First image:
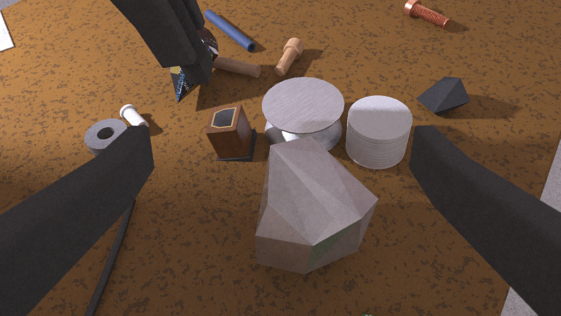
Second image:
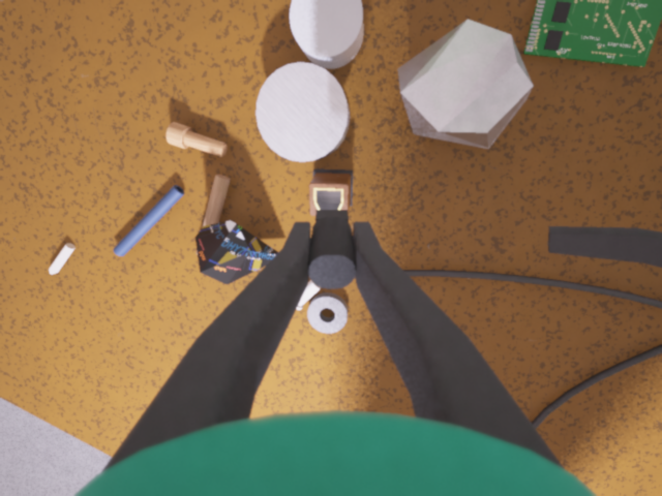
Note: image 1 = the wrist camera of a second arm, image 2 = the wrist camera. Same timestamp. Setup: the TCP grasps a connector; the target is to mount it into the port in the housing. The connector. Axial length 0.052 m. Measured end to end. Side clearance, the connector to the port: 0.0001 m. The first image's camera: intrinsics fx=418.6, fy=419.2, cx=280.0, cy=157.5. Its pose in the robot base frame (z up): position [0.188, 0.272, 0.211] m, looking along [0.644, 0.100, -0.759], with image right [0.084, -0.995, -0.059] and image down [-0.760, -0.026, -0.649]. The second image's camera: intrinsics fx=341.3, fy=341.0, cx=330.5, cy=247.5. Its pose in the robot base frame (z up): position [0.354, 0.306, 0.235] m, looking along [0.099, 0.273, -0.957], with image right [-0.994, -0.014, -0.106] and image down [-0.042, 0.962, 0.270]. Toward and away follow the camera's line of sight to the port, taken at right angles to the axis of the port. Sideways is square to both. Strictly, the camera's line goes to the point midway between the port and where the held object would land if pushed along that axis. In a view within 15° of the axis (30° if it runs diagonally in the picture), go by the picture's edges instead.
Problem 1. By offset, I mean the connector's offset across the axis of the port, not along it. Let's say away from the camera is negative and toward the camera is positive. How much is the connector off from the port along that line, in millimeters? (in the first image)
+7 mm

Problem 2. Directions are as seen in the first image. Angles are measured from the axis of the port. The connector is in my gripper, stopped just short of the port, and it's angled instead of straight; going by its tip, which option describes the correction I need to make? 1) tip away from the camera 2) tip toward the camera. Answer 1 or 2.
2

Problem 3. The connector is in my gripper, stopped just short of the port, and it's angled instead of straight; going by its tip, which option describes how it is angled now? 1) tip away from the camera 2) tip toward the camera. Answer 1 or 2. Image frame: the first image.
1
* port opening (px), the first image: [223, 118]
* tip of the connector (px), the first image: [201, 74]
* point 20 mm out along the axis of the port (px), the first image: [212, 94]
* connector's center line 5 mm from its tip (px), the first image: [197, 68]
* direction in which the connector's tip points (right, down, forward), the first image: [0.23, 0.56, 0.80]
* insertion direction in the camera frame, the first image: [0.24, 0.64, 0.73]
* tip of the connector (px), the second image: [331, 221]
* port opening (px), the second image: [328, 200]
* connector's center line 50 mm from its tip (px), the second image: [332, 269]
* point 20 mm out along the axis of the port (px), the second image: [324, 211]
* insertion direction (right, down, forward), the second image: [0.11, -0.44, 0.89]
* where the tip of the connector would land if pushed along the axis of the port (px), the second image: [338, 197]
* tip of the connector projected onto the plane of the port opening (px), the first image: [225, 124]
